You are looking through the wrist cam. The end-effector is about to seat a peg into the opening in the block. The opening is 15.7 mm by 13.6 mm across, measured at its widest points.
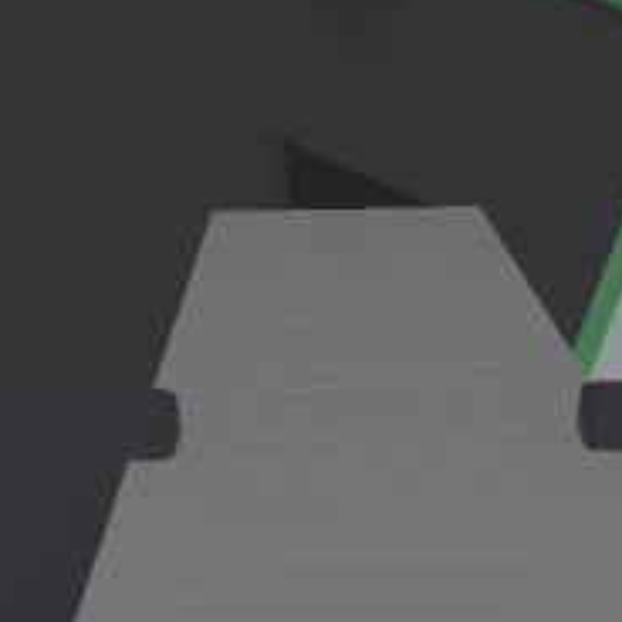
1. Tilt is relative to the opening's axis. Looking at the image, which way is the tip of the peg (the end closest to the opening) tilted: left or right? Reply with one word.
left
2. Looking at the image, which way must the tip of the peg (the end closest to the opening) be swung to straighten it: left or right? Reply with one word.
right
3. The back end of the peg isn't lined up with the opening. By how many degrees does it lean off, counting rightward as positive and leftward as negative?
+2°
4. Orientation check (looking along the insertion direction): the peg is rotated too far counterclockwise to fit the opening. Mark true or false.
True
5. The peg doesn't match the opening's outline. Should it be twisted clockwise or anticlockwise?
clockwise
